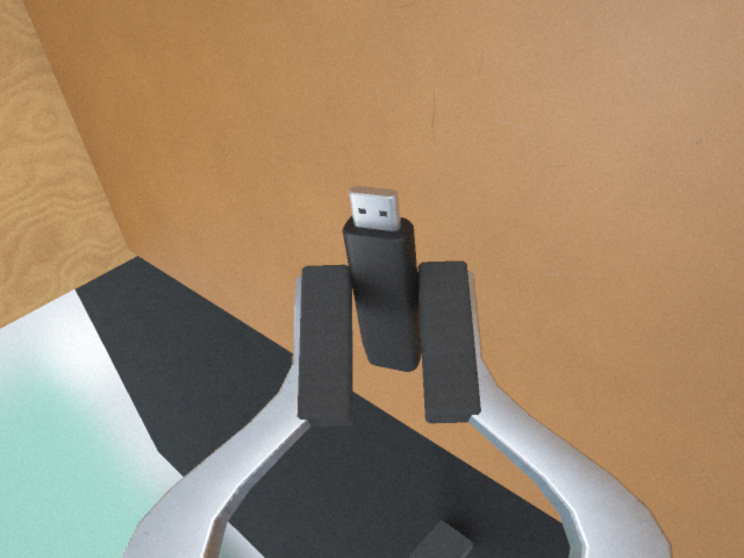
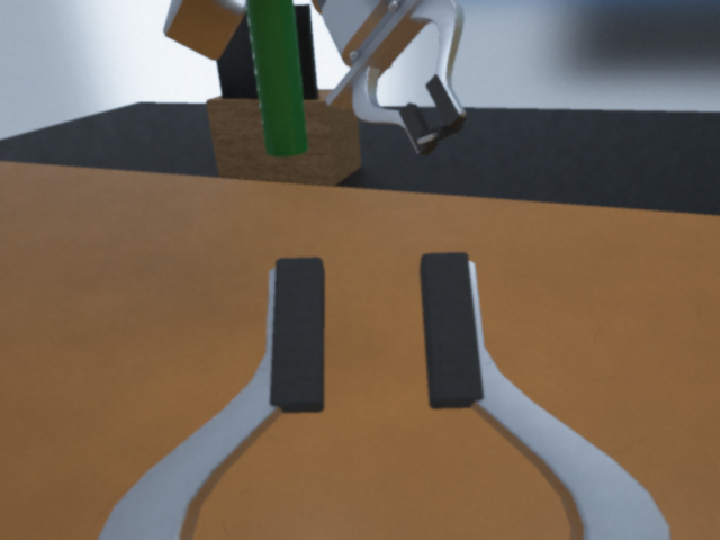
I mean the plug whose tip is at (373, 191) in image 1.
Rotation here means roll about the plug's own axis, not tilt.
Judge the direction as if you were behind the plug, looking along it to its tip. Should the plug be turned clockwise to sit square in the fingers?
Yes
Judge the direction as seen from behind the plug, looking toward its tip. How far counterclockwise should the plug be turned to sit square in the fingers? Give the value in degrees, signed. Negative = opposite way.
-20
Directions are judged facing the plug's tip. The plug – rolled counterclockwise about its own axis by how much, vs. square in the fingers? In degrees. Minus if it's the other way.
-20
